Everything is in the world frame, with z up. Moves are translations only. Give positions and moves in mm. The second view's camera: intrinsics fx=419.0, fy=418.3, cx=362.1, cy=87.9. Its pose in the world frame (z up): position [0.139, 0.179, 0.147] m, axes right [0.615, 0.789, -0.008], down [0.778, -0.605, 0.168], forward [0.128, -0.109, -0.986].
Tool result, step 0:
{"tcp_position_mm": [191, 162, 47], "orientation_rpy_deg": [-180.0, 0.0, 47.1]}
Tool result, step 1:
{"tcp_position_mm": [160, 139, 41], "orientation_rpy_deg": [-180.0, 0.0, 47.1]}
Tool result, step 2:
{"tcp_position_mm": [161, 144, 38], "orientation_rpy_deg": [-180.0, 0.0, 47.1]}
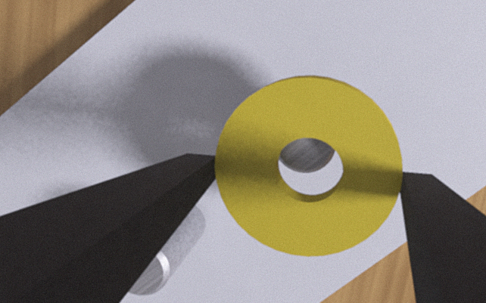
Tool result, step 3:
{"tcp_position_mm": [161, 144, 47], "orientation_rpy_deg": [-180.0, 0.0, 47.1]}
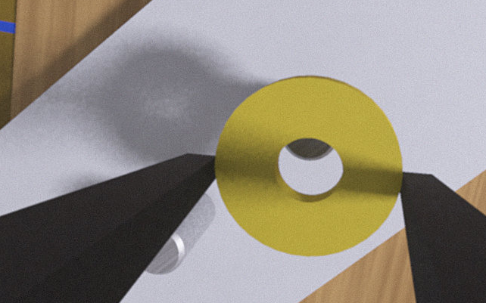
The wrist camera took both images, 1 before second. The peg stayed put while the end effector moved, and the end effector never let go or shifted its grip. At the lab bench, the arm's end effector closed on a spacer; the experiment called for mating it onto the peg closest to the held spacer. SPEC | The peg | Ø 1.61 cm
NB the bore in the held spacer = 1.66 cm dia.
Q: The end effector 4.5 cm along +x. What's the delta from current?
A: [45, 0, 0]
